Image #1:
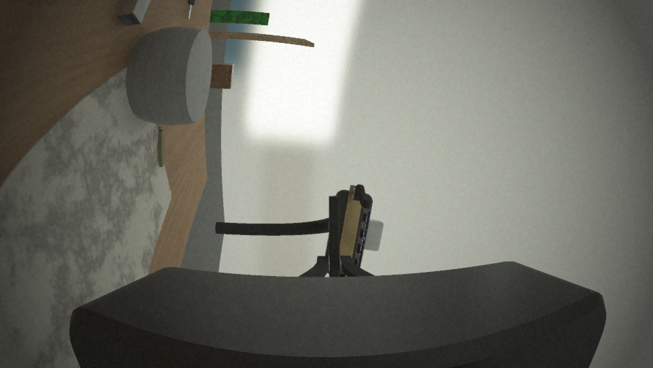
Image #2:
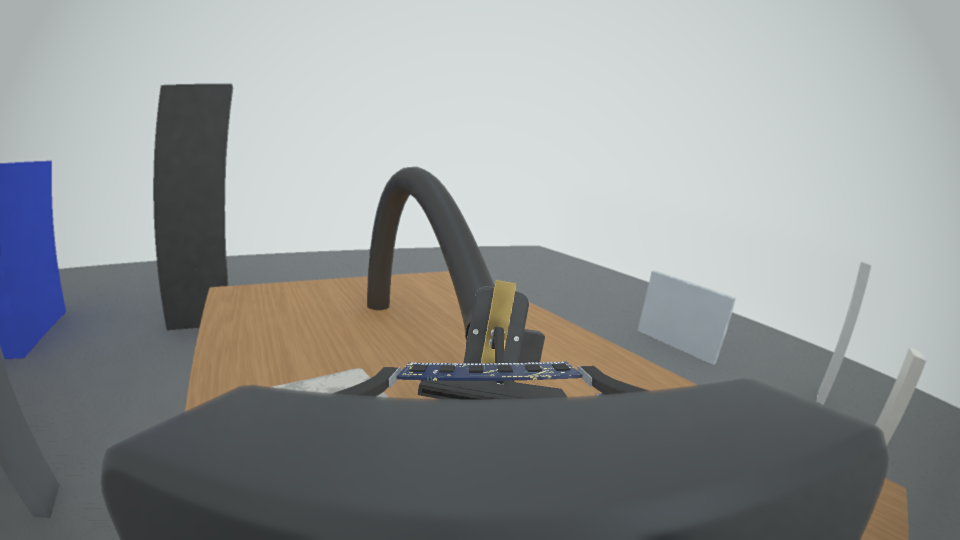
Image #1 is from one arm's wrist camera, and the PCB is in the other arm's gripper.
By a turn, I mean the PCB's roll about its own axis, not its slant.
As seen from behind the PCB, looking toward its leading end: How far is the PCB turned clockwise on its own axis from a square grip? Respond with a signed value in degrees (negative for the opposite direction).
0

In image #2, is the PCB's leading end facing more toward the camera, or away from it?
away

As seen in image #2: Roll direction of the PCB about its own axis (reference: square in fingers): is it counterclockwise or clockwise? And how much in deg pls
0°

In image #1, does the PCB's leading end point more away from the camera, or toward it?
toward
